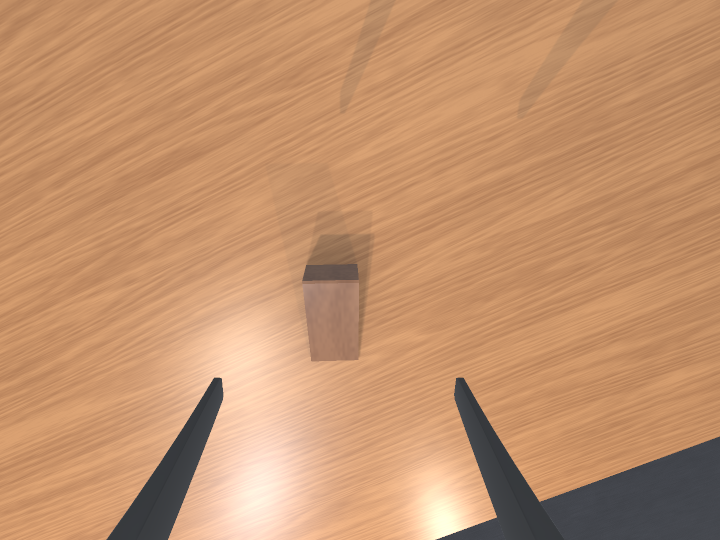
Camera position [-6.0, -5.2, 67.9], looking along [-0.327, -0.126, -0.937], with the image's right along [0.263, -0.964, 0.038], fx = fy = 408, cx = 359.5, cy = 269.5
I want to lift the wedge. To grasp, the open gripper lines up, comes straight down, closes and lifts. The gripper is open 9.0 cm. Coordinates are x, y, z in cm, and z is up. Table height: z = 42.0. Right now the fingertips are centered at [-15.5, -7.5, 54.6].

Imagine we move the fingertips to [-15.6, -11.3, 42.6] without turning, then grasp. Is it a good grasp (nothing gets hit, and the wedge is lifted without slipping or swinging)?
No
